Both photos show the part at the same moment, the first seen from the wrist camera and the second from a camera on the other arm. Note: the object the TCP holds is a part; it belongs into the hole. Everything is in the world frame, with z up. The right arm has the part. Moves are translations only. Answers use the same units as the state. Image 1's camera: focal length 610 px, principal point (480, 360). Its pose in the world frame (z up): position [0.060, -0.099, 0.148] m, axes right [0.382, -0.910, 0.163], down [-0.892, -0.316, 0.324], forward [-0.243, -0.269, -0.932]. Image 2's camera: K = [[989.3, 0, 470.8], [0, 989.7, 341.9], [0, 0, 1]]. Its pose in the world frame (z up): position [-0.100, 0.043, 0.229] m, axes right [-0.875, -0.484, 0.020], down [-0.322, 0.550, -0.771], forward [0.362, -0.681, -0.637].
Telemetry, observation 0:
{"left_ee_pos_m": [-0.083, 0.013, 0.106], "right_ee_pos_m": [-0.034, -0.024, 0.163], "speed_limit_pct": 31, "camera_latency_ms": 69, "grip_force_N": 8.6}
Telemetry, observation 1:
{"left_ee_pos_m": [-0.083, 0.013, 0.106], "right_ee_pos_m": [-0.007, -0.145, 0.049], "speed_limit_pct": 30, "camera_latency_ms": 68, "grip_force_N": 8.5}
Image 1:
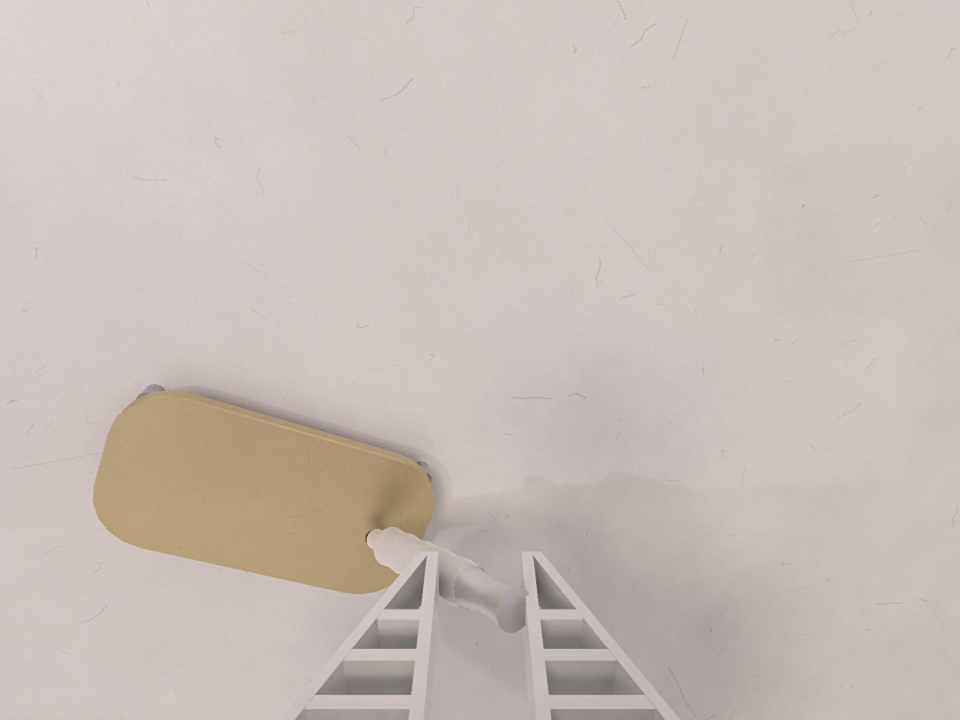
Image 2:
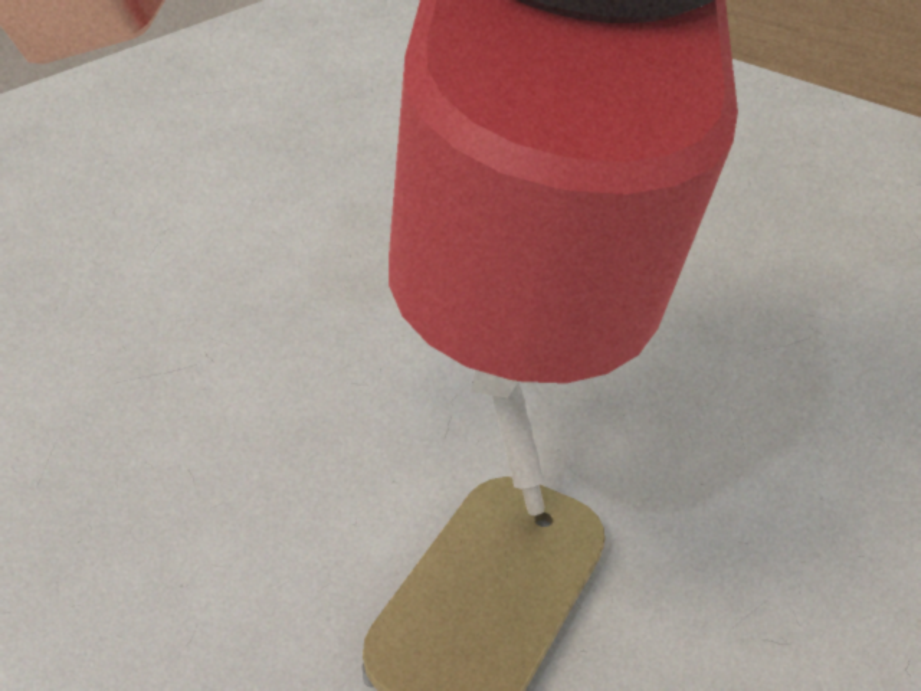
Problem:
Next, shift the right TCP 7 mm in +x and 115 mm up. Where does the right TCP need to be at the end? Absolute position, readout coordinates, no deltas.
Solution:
[0.000, -0.145, 0.164]
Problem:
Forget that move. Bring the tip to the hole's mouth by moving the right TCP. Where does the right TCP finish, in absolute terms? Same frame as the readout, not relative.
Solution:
[-0.009, -0.146, 0.046]
